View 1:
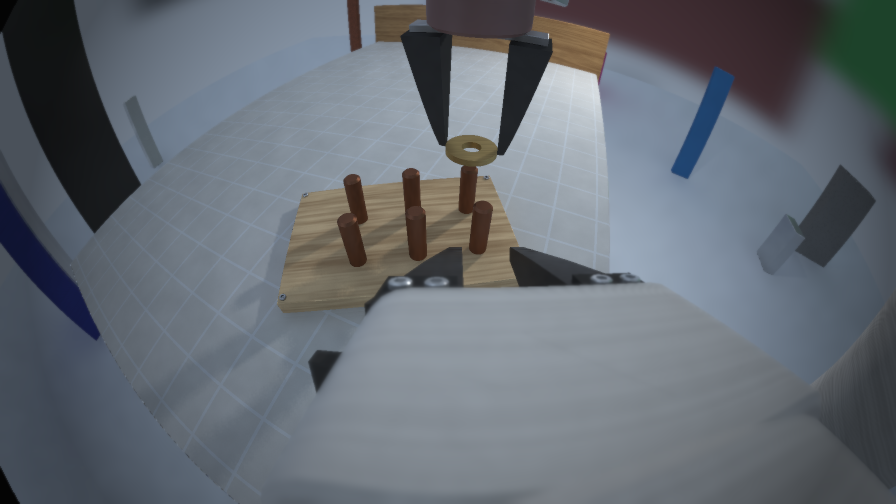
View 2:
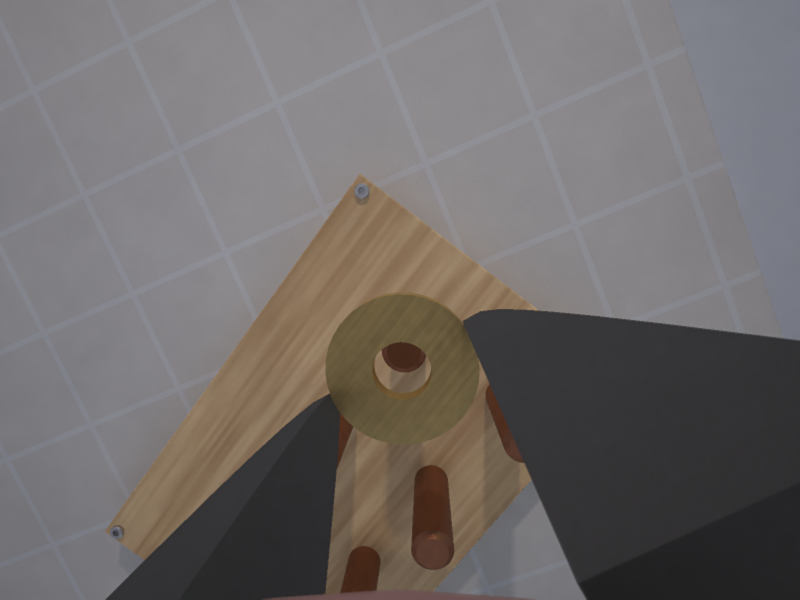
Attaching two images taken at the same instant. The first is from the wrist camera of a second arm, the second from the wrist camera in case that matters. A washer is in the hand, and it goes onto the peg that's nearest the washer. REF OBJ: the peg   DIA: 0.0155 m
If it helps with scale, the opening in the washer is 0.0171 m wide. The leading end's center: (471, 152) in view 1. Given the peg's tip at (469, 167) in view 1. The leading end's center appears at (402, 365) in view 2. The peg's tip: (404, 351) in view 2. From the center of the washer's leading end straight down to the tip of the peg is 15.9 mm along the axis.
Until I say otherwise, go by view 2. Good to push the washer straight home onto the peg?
Yes. It's lined up and straight, so push it straight on.
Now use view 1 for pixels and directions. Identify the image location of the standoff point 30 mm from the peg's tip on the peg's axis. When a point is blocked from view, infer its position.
(472, 138)
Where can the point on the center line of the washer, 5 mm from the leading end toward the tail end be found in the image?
(471, 147)
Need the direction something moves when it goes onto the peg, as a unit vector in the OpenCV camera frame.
[-0.05, 0.66, 0.75]
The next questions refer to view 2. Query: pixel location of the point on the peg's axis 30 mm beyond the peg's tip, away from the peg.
(398, 379)
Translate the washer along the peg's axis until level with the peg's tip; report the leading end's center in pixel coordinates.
(405, 352)
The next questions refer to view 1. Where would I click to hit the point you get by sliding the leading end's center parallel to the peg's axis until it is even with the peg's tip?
(469, 167)
